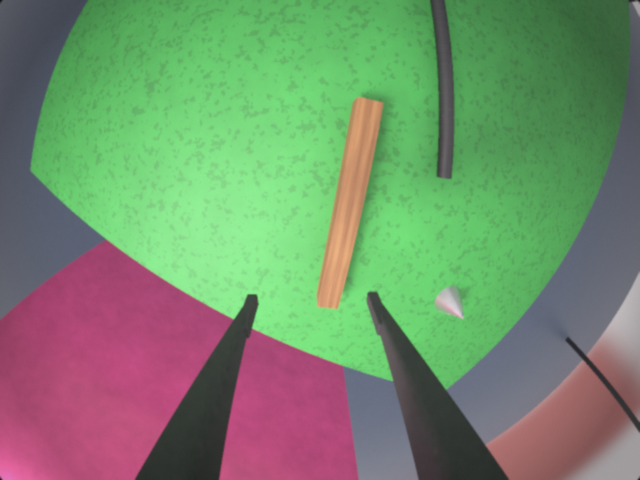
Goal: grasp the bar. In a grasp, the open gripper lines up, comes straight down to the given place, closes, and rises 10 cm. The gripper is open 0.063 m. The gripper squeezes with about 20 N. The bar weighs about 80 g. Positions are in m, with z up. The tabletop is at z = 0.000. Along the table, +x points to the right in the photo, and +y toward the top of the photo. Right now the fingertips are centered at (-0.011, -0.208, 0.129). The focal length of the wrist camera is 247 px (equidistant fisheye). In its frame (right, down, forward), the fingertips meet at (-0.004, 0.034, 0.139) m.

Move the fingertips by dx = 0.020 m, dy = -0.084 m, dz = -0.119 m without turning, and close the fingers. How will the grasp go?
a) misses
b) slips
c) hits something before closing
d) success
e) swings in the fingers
d

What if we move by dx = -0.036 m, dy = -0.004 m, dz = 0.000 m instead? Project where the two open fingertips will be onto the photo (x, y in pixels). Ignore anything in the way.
(204, 302) and (305, 304)

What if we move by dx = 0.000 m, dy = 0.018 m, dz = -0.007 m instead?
(256, 266) and (366, 264)

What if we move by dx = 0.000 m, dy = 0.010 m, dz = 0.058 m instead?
(230, 364) and (397, 360)
